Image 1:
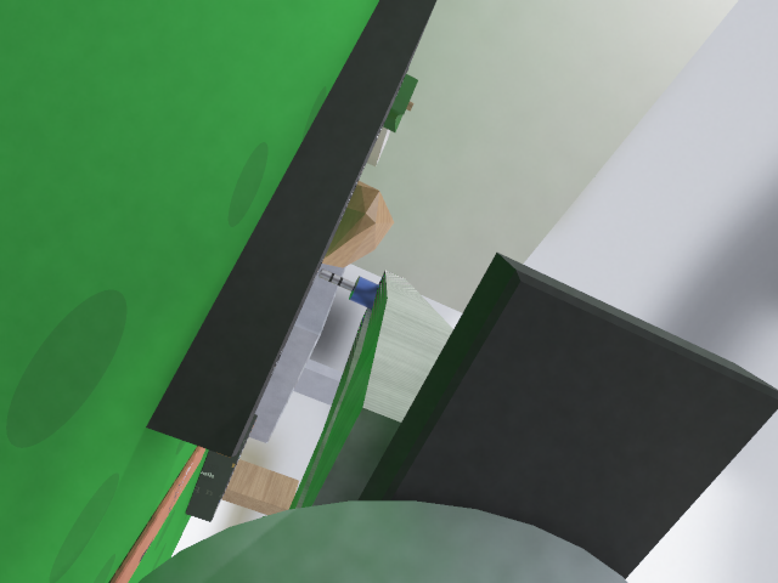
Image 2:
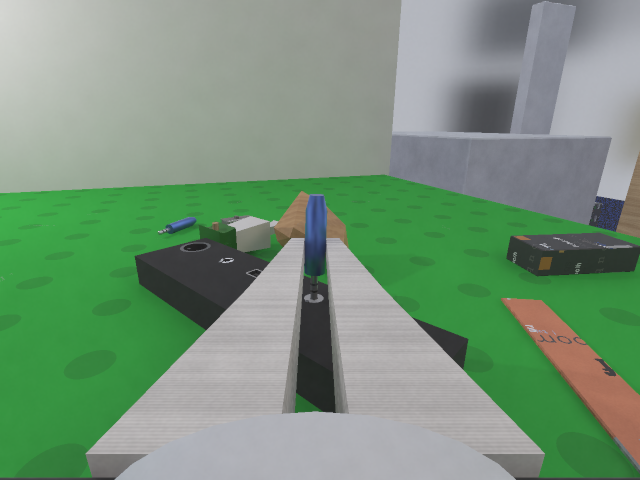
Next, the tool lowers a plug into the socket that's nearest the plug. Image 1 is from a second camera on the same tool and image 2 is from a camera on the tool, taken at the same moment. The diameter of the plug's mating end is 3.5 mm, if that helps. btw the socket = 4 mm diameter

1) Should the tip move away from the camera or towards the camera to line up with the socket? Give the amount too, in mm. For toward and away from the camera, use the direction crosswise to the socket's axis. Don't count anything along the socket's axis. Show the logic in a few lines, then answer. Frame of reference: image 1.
Image 1: tip at (319, 272), socket at (318, 269)
Image 2: tip at (313, 299), socket at (313, 298)
Let g be the gap along the axis, d the offset away from image 1's camera, and s the offset downward in image 1
s ≈ 0.8 mm
In image 1 it looks 0.9 mm out along the axis: 1.0 g + 0.02 d = 0.9
In image 2 it looks -0.5 mm out along the axis: 0.88 g + 0.44 d - 0.15 s = -0.5
Solving: g = 1.0 mm, d = -2.8 mm
Answer: Away, 2.8 mm
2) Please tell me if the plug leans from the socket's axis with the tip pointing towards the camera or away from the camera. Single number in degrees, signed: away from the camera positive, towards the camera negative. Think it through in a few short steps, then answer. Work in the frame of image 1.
If it were straight, the plug would be seen about 89° from end-on
It's seen about 92° from end-on
Its tail end leans 92 - 89 = 3° away from the camera, so its tip points towards the camera
Answer: -3
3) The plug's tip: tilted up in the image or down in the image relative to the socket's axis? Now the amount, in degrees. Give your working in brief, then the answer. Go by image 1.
Tip at (319, 272)
20 mm back along its center line: (368, 294)
If it were straight, that would be at (369, 293)
The difference has a component of 0.6 px down in the image
At about 2.66 px/mm, that's 0.6 / 2.66 = 0.2 mm
Its tail end leans asin(0.2 / 20) = 1° that way, so its tip points up in the image
Answer: Up, 1 degree
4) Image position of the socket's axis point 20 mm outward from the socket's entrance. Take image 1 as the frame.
(367, 290)
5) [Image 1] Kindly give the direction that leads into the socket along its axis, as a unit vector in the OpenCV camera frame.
[-0.91, -0.40, -0.14]
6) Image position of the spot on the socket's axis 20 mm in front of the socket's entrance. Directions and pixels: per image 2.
(314, 260)
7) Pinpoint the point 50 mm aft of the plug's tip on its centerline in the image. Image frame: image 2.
(316, 196)
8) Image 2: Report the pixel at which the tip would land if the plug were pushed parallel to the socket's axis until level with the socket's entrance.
(313, 300)
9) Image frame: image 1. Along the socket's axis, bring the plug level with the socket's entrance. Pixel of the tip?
(317, 271)
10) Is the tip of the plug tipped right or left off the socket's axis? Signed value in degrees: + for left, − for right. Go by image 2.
1
